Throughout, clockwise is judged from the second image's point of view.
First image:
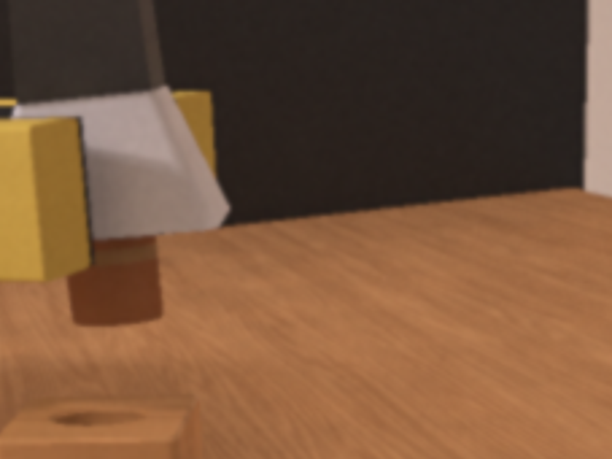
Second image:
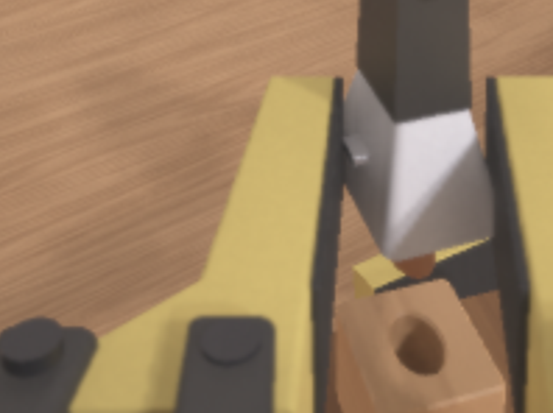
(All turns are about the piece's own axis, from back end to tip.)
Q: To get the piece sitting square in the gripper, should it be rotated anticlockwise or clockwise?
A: clockwise
